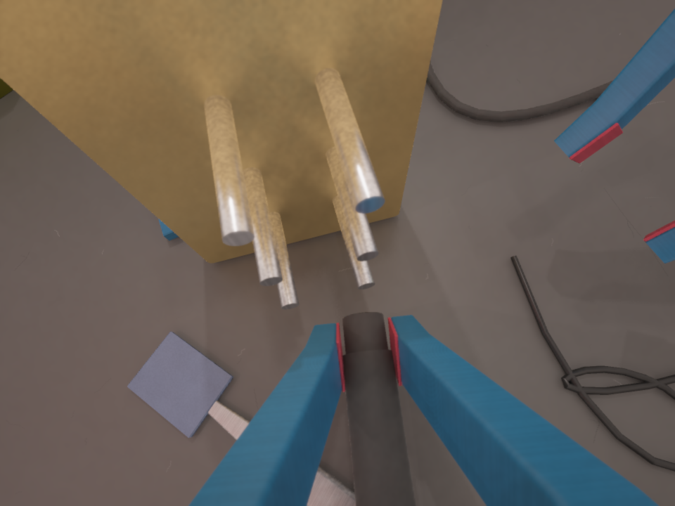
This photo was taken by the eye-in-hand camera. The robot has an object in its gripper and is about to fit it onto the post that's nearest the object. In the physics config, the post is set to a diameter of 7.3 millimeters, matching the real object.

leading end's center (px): [362, 316]
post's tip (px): [366, 286]
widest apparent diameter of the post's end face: 18 px
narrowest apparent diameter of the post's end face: 5 px
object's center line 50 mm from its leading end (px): [380, 461]
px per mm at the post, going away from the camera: 0.7
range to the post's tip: 14.3 cm
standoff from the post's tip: 11.4 mm
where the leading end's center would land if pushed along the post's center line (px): [355, 290]
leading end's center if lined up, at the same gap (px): [374, 312]

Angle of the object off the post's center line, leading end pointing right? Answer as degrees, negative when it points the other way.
9

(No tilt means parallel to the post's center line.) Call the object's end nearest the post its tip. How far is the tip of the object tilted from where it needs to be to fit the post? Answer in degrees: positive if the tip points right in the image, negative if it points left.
+9°

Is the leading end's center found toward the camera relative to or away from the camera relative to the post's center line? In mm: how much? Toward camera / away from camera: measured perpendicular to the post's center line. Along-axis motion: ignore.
away, 0.7 mm

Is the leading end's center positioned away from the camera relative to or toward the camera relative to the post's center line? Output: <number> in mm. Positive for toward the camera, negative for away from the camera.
-0.7
